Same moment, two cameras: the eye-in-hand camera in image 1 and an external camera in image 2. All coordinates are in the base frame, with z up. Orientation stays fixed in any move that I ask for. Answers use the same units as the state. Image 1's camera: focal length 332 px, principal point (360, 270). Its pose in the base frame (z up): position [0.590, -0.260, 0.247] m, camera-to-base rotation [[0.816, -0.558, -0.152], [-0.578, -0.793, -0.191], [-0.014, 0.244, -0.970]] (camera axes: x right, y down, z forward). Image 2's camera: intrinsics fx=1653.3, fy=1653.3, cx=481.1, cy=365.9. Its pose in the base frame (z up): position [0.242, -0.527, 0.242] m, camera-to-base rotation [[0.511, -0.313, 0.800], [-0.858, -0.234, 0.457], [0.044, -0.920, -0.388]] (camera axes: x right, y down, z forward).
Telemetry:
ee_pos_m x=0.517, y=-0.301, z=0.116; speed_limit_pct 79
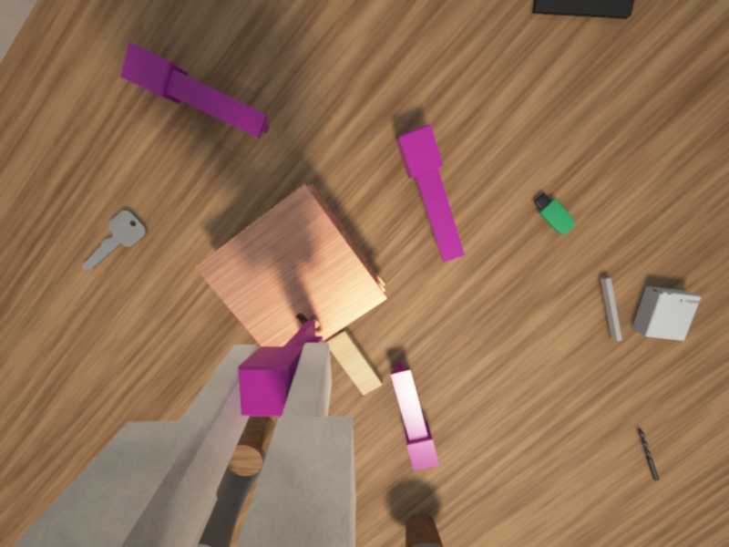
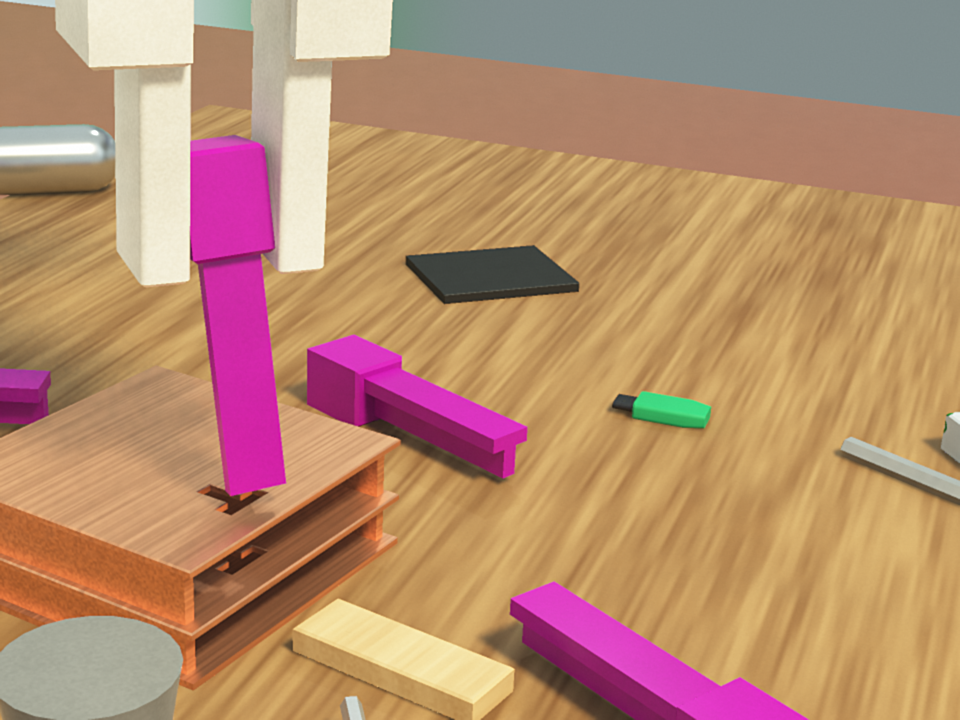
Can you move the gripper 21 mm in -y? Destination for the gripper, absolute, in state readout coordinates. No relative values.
x=0.517, y=-0.322, z=0.116
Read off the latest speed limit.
79%
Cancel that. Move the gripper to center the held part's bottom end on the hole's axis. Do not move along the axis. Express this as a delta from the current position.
x=-0.002, y=0.006, z=0.000
